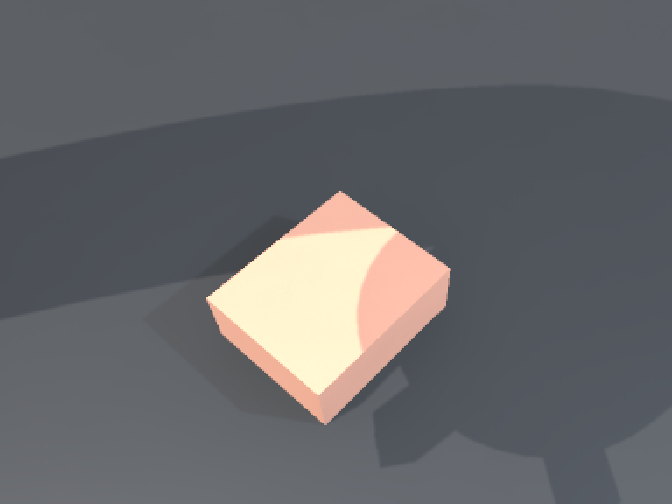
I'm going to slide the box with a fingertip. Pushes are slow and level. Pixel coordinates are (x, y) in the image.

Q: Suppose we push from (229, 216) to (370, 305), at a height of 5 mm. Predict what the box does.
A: It slides, and turns clockwise by about 30° (seen from above).

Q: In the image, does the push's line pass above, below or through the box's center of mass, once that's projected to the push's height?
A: Above it

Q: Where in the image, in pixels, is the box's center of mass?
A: (333, 302)
